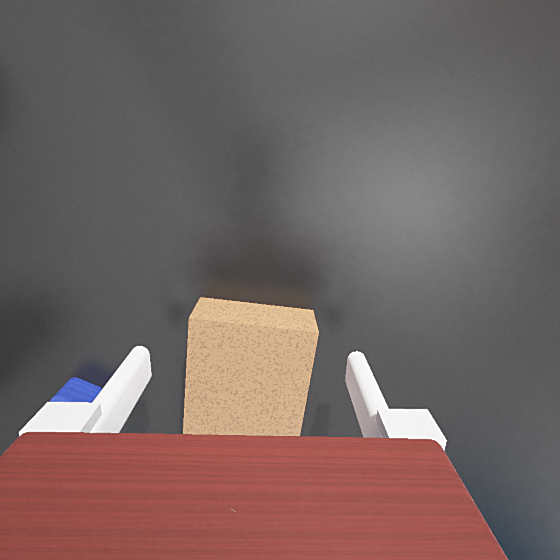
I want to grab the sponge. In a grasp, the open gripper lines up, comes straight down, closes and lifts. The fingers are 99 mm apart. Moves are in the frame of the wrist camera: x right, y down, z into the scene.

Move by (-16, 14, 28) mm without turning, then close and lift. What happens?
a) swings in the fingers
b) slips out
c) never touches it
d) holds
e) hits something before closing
d

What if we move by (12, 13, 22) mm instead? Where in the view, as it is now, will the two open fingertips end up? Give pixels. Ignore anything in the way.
(186, 376) and (359, 380)

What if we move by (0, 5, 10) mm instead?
(158, 368) and (343, 373)

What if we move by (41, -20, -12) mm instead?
(227, 327) and (436, 332)
